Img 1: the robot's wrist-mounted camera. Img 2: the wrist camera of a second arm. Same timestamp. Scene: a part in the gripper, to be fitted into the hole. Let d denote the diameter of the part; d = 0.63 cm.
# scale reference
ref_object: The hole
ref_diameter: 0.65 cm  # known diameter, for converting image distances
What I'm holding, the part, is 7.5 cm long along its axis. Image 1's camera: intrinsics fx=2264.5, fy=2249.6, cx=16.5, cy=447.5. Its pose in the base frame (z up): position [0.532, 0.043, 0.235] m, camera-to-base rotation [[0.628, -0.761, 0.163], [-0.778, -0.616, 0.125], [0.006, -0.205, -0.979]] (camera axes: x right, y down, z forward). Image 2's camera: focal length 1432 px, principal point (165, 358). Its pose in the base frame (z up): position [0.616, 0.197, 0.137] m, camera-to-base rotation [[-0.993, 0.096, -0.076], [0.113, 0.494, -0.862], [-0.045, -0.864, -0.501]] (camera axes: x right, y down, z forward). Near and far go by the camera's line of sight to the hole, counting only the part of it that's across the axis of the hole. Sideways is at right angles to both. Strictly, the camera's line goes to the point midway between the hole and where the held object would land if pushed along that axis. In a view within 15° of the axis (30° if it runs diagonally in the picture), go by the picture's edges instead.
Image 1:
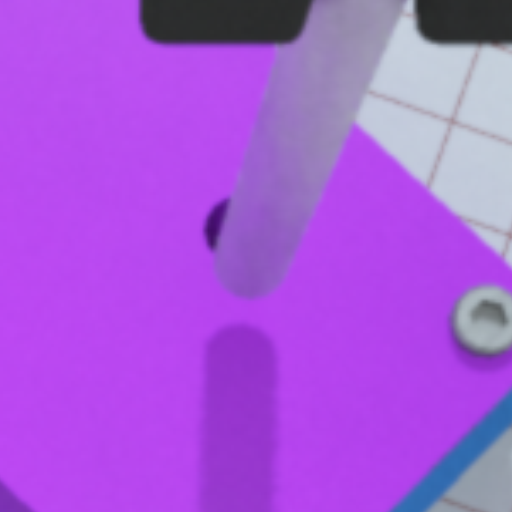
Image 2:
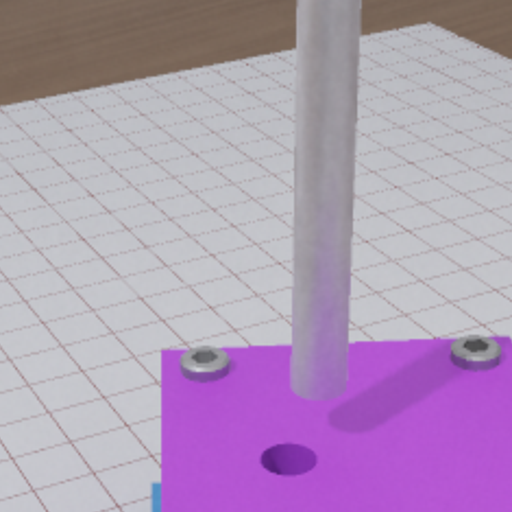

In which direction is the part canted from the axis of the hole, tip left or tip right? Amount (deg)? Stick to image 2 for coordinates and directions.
Left, 1°
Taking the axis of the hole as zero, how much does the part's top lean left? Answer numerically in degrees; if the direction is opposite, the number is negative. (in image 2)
-1
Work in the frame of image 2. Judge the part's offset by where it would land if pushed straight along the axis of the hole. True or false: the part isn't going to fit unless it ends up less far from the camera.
True
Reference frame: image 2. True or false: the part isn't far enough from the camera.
False
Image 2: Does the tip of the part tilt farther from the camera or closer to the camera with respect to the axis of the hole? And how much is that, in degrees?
0°
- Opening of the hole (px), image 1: (241, 231)
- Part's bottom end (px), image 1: (250, 262)
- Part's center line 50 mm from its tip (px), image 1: (332, 45)
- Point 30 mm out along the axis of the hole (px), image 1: (283, 110)
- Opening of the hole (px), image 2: (288, 459)
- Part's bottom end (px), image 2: (318, 385)
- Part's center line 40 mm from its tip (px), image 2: (328, 37)
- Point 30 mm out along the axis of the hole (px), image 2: (288, 216)
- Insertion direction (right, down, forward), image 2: [0.05, 0.86, 0.50]
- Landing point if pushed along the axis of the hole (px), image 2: (318, 440)
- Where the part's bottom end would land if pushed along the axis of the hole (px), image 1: (241, 287)
